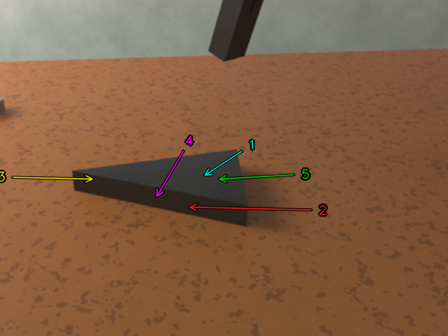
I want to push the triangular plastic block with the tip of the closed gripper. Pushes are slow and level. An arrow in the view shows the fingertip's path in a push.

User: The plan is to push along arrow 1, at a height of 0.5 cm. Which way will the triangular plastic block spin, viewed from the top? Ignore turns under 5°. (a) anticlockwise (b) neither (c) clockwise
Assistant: c
